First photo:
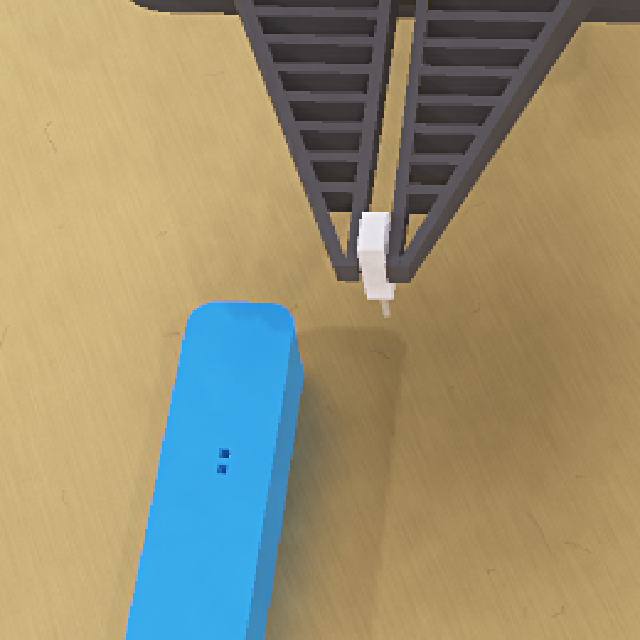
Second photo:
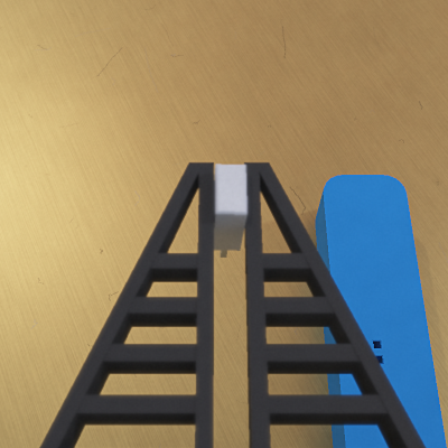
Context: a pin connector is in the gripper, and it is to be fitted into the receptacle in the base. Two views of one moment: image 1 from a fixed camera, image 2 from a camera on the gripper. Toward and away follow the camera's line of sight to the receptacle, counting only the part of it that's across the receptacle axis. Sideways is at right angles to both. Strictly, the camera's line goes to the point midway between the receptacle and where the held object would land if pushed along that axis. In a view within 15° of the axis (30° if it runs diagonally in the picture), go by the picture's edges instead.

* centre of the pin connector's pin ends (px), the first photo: (387, 306)
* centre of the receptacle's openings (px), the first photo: (223, 460)
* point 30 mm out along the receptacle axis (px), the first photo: (202, 376)
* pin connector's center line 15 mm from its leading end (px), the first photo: (377, 254)
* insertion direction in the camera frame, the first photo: [0.00, 0.68, 0.73]
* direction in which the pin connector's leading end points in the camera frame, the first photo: [0.04, 0.70, 0.72]
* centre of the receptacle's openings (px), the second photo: (377, 352)
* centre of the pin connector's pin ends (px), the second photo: (223, 244)
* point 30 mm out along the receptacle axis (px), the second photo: (405, 311)
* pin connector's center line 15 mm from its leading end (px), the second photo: (228, 207)
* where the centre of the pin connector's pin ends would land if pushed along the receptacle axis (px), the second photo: (221, 341)
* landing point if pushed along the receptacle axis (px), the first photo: (411, 477)
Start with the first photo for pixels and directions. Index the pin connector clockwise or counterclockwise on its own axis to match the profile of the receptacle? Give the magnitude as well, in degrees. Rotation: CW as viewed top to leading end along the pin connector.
0°
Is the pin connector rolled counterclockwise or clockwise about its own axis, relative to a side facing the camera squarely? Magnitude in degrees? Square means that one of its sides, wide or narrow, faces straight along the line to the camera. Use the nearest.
Can't tell exactly from this view: probably between 40° clockwise and 10° clockwise. A closer look or another angle would help.
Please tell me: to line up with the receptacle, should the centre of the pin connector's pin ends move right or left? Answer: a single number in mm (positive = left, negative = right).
+35
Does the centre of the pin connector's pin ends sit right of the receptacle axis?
yes
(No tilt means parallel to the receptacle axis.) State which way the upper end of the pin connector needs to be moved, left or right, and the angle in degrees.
Right, 2 degrees
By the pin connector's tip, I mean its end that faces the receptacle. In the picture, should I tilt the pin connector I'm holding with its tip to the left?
Yes
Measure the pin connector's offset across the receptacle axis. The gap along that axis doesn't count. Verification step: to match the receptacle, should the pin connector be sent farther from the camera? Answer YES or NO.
YES
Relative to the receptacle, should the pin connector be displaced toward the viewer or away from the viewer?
Away from the viewer
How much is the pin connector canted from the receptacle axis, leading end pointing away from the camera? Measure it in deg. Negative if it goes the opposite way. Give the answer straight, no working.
-2
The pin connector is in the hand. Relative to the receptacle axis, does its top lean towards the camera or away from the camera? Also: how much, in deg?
2° away
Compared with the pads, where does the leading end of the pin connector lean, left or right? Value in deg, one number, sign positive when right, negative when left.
+2
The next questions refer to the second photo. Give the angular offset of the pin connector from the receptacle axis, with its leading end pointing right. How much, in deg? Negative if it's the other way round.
-3
